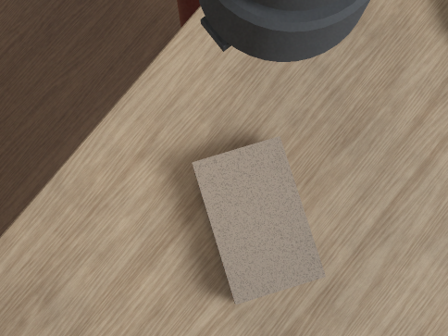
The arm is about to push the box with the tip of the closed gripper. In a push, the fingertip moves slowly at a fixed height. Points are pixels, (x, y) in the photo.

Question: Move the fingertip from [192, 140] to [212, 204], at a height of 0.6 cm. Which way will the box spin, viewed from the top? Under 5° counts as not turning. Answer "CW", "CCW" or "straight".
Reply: CCW
